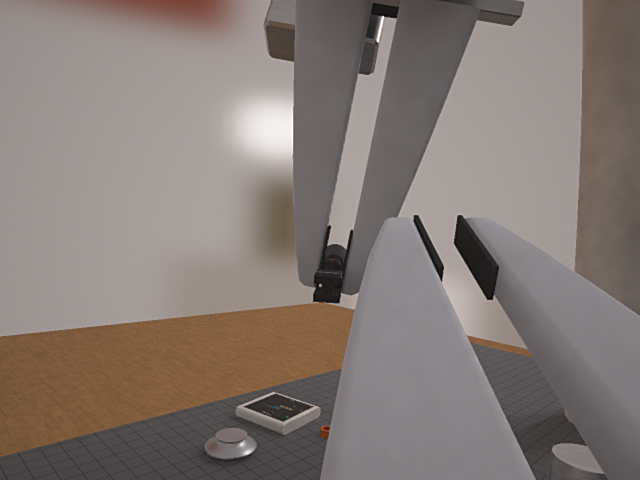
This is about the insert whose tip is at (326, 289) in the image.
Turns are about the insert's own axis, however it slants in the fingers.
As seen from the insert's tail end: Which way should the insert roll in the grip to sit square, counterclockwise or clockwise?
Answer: Counterclockwise

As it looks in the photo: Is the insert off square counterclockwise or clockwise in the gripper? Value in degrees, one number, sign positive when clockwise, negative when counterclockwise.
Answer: -8
